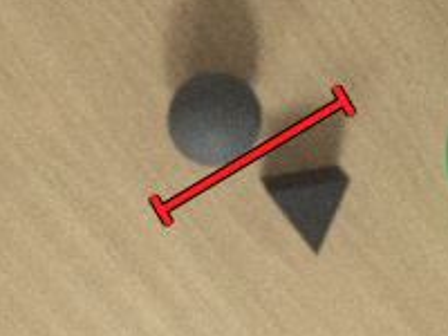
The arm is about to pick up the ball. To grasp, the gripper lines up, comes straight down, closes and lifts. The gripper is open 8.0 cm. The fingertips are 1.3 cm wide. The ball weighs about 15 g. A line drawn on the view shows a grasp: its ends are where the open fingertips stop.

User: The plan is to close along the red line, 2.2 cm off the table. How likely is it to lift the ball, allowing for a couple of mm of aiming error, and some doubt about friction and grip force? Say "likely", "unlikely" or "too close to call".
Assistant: unlikely
